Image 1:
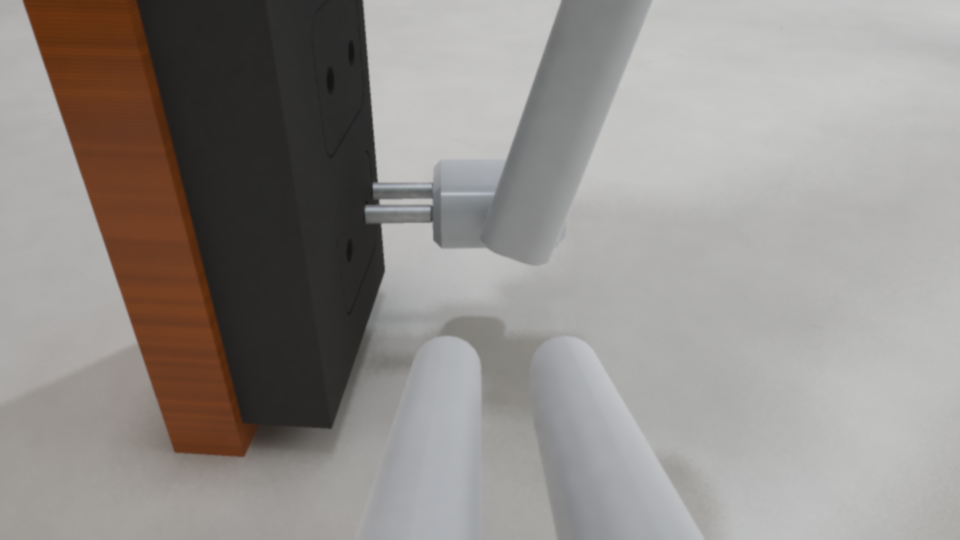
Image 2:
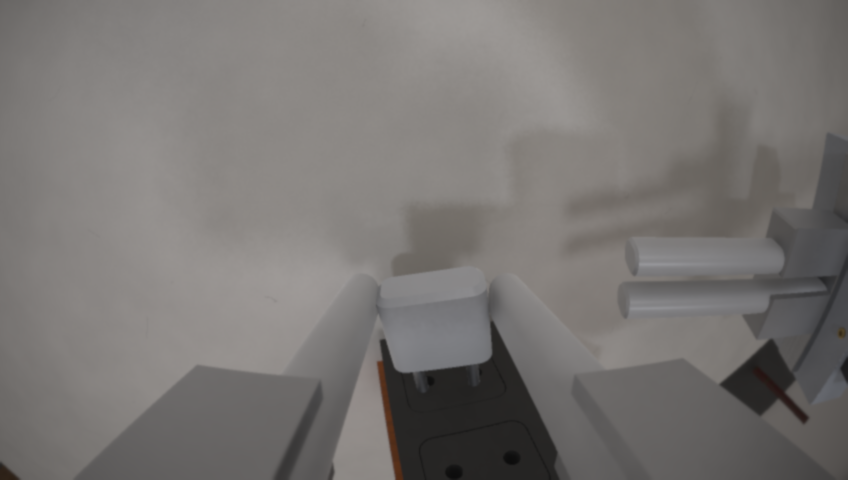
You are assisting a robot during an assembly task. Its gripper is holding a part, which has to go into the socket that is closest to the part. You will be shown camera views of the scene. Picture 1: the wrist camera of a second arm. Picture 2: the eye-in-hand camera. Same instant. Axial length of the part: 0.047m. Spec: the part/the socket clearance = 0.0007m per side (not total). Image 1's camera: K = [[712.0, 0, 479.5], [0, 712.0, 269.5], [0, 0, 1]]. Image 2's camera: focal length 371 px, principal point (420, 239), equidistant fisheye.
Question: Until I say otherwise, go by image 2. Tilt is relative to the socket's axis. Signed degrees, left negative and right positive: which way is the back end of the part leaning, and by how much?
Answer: -7°
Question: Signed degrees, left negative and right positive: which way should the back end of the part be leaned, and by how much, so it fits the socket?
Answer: +7°
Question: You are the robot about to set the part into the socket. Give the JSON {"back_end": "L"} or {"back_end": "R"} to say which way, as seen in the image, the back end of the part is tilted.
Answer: {"back_end": "L"}
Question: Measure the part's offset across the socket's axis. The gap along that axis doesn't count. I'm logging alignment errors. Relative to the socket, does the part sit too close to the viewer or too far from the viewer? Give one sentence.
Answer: It sits too close to the viewer.
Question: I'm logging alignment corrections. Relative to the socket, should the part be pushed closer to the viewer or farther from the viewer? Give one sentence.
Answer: It should be pushed farther from the viewer.
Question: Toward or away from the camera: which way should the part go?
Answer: Away from the camera
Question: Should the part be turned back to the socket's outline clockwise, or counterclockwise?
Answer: counterclockwise
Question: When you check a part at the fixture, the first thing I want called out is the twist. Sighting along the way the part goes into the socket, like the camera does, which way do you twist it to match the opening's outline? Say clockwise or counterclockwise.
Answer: counterclockwise
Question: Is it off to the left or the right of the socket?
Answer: left
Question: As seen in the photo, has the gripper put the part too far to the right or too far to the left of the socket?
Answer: It has put it too far to the left.
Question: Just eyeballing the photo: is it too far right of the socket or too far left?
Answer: It's too far left.
